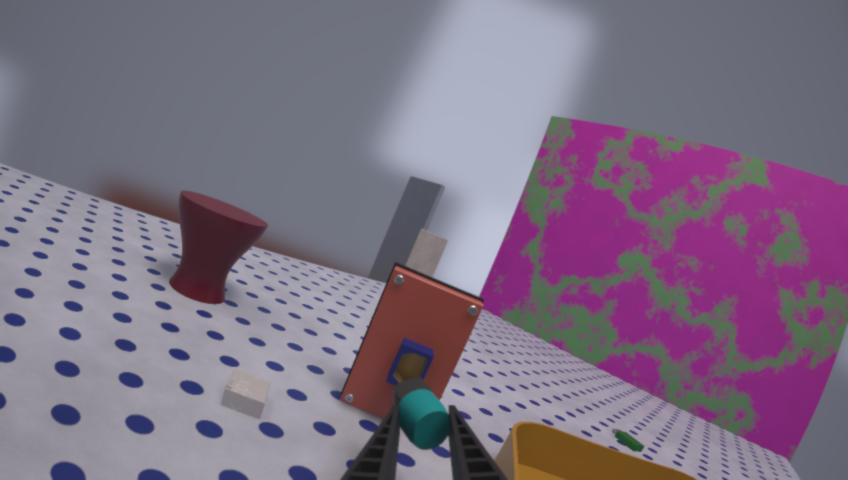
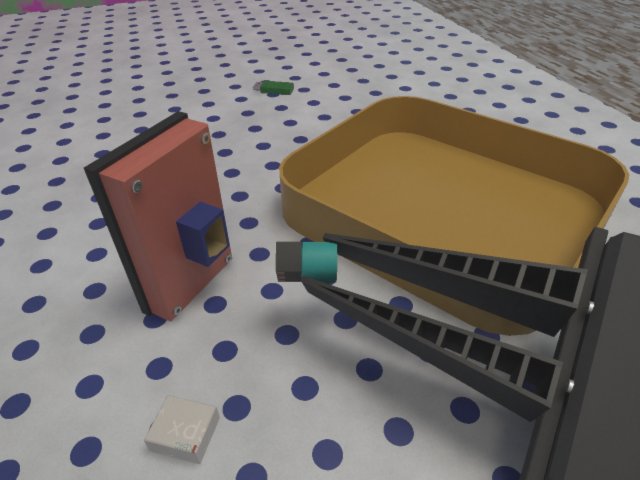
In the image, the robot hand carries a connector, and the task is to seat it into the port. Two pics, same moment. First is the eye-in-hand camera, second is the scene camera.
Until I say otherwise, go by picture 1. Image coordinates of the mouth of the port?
(409,369)
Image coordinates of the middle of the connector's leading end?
(405,396)
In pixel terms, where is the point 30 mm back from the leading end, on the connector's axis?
(432,430)
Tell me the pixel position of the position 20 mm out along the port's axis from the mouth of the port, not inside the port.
(408,381)
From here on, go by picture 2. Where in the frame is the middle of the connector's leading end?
(277,263)
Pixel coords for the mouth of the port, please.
(215,238)
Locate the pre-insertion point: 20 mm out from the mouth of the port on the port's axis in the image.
(245,250)
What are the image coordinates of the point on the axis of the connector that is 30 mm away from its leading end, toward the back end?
(335,263)
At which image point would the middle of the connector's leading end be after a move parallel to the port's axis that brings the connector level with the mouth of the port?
(216,240)
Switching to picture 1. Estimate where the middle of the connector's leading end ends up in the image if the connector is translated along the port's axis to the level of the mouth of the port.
(409,371)
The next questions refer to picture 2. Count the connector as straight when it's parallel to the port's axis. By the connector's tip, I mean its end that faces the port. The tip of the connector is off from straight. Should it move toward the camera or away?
away
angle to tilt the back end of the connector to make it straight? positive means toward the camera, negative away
+20°
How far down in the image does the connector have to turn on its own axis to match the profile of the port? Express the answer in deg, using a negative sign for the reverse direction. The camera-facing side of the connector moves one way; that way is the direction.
-23
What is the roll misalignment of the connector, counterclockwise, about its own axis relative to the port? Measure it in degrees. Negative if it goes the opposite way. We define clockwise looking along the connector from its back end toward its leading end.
23
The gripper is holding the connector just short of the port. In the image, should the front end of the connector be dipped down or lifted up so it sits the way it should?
up
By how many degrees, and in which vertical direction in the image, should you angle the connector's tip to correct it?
21° up
